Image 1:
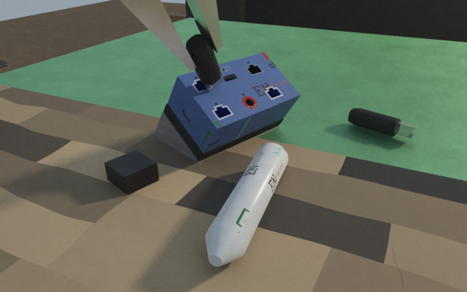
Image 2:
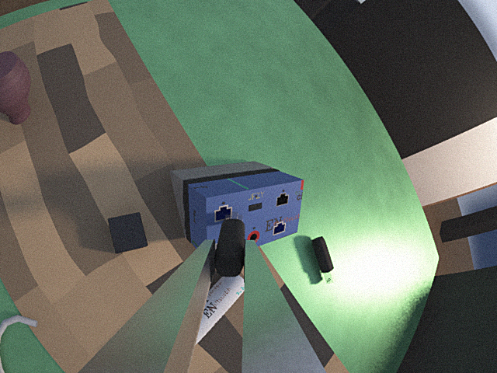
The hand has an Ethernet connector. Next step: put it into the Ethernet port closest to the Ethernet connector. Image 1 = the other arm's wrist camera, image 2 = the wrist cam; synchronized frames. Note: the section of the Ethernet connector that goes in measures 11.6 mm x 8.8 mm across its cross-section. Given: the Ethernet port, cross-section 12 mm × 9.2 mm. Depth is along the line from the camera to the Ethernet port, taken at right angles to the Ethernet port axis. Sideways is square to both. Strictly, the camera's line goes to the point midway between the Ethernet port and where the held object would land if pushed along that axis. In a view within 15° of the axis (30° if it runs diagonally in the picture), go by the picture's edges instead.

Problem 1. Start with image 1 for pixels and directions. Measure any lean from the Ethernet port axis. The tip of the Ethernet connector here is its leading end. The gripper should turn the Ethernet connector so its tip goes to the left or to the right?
So the tip goes to the left.

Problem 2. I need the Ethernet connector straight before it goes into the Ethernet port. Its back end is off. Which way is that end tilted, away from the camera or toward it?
Toward the camera.

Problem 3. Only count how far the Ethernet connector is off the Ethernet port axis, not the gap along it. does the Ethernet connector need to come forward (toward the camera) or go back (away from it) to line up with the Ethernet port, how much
forward, 3.5 mm

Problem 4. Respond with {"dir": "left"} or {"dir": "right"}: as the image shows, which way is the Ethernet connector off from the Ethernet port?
{"dir": "right"}

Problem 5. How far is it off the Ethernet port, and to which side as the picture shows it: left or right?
7.0 mm to the right
